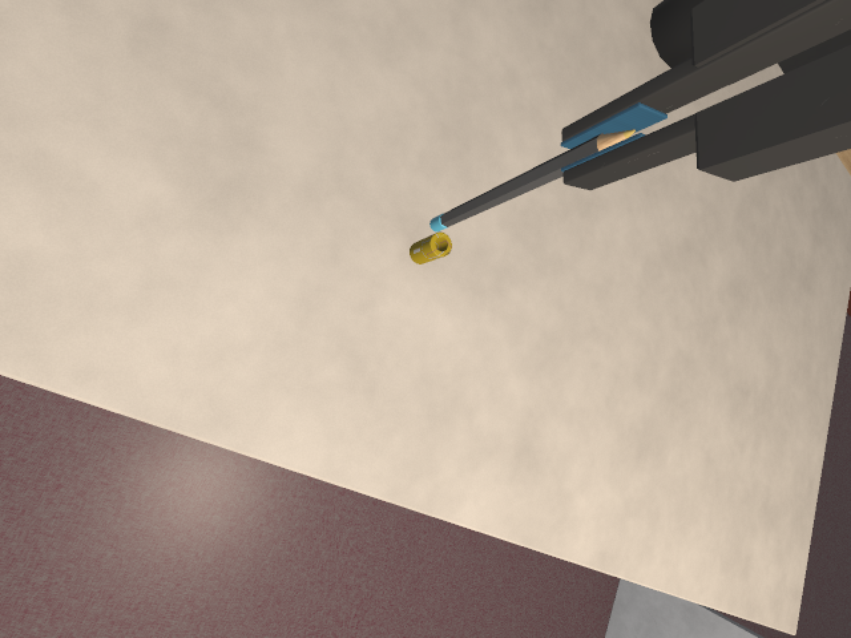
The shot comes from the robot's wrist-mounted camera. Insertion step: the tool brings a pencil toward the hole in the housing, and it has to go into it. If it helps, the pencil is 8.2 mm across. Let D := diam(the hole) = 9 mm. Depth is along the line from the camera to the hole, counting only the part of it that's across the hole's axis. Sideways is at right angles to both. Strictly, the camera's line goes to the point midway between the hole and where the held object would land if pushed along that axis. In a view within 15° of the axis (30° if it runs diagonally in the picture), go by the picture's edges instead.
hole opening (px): [441, 244]
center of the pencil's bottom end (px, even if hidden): [435, 225]
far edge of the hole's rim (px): [447, 241]
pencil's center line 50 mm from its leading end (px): [486, 200]
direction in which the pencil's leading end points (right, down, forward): [-0.47, 0.03, 0.88]
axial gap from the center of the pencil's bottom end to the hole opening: 10.3 mm
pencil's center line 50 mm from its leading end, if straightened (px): [486, 199]
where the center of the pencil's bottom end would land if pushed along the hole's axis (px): [426, 229]
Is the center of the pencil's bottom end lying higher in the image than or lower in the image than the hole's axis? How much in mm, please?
higher, 11.7 mm
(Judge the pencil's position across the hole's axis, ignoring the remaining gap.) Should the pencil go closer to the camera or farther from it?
Farther
